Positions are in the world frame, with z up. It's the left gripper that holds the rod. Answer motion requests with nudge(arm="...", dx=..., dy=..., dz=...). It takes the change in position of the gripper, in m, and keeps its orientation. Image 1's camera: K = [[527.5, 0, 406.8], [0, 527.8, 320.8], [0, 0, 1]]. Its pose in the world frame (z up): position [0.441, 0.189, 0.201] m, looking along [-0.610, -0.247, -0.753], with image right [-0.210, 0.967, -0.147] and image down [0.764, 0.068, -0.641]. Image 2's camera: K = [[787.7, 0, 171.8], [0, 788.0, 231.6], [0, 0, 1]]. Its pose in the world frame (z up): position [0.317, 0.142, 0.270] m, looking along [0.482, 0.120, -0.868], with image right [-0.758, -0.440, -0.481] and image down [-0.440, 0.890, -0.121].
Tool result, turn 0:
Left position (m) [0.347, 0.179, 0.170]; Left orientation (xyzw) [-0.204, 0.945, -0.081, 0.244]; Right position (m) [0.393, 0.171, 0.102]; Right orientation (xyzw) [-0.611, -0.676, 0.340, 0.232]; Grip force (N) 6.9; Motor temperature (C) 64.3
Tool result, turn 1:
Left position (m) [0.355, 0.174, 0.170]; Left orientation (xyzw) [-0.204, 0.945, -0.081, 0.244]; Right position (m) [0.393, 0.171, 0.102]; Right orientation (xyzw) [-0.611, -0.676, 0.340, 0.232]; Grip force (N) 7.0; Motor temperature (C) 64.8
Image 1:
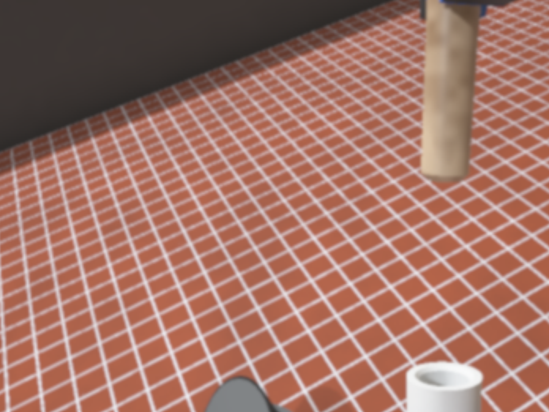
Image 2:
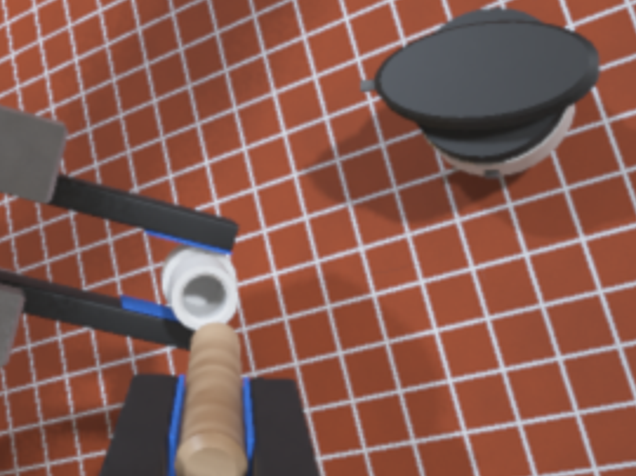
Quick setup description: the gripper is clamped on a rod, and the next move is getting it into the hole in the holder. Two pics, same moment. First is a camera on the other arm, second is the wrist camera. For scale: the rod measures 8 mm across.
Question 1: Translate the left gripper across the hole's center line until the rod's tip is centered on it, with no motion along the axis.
nudge(arm="left", dx=-0.001, dy=0.000, dz=-0.001)
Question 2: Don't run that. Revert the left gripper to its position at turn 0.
nudge(arm="left", dx=-0.008, dy=0.005, dz=0.000)
